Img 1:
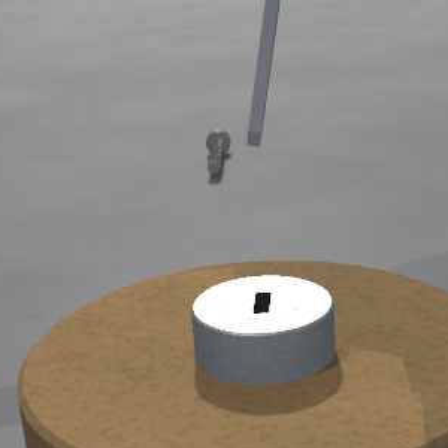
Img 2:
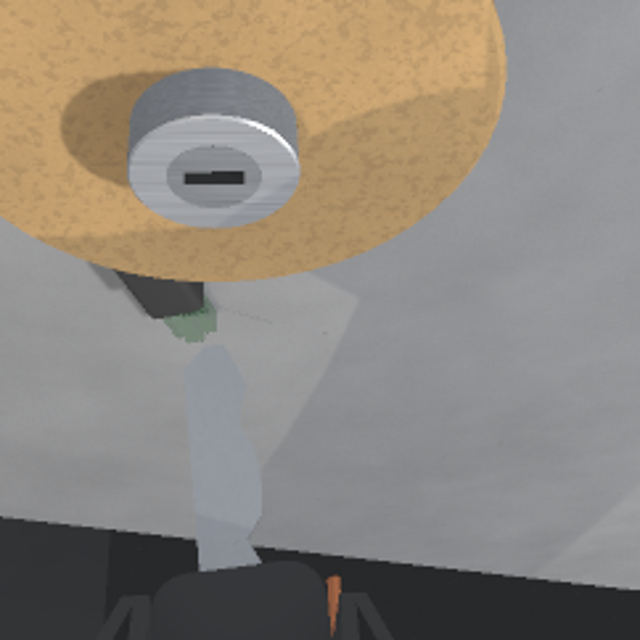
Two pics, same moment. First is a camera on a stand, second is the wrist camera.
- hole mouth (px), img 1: [262, 302]
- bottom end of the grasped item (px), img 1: [253, 144]
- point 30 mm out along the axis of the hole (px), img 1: [253, 142]
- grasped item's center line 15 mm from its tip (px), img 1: [265, 55]
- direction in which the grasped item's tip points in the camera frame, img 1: [-0.13, 0.91, 0.39]
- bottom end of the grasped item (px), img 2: [214, 348]
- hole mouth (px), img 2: [214, 177]
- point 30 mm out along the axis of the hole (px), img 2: [214, 351]
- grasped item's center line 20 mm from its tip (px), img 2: [228, 501]
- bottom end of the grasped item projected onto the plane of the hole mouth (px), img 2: [214, 177]
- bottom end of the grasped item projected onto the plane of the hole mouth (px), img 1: [262, 302]

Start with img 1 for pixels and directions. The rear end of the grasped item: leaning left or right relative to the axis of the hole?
right

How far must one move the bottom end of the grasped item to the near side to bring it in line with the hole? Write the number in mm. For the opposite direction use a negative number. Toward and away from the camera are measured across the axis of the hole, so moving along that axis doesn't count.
0

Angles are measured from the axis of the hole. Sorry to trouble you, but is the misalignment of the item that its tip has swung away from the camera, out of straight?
No

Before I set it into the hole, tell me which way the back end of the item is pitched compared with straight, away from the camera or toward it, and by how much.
Away from the camera by 4°
